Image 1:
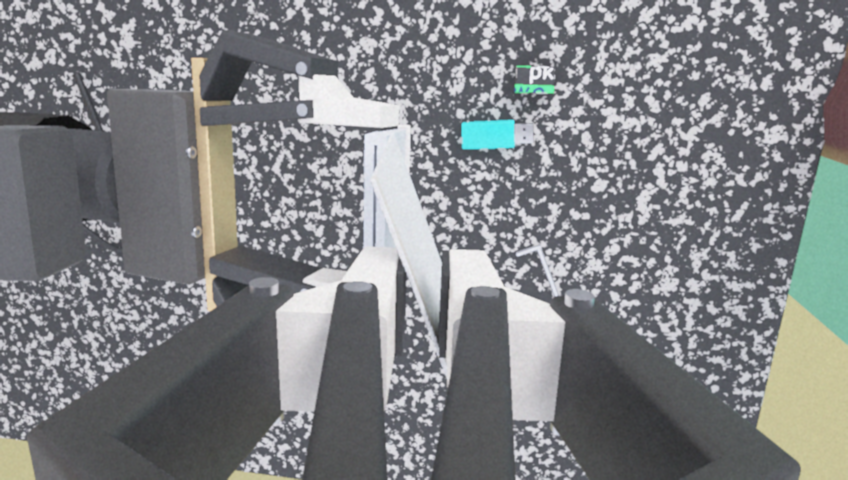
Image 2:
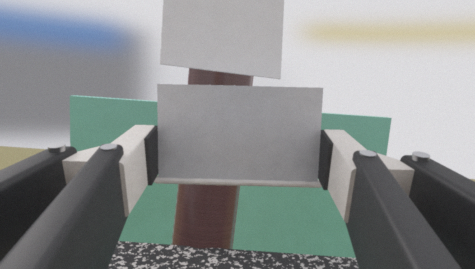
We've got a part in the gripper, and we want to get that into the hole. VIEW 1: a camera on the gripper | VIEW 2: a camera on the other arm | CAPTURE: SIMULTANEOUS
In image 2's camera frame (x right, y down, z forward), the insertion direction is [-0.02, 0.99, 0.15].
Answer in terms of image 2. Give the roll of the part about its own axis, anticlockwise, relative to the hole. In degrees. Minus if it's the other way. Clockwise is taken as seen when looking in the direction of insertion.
21.7
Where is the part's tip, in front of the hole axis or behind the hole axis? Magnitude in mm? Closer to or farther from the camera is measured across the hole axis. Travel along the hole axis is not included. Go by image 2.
17.5 mm behind
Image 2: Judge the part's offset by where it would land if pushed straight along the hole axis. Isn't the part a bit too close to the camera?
No
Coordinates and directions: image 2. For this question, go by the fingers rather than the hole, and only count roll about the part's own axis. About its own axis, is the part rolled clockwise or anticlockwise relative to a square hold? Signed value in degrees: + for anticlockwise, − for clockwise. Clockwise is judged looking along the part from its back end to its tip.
21.5
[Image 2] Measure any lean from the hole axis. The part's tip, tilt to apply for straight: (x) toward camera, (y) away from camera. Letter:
y
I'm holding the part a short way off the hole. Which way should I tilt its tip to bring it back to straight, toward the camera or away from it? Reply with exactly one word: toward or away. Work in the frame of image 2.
away
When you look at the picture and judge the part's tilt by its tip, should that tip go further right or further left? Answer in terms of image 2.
The tip should go further right.
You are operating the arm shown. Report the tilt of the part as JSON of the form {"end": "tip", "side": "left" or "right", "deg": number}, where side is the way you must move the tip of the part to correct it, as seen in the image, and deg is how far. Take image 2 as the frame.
{"end": "tip", "side": "right", "deg": 1.6}
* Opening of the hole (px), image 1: (374, 221)
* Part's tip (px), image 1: (420, 208)
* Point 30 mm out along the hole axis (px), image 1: (350, 243)
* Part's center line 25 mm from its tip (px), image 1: (420, 227)
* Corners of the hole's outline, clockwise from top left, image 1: (373, 147), (377, 148), (374, 291), (371, 290)
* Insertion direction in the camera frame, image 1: [0.16, -0.25, 0.96]
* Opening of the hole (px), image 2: (240, 85)
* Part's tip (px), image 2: (224, 72)
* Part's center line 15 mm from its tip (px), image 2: (226, 37)
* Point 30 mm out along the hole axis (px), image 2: (242, 2)
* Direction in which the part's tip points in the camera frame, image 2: [-0.05, 1.00, -0.02]
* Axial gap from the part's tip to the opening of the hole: 5.5 mm
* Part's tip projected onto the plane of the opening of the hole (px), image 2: (224, 85)
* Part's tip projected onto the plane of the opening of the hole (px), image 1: (423, 205)
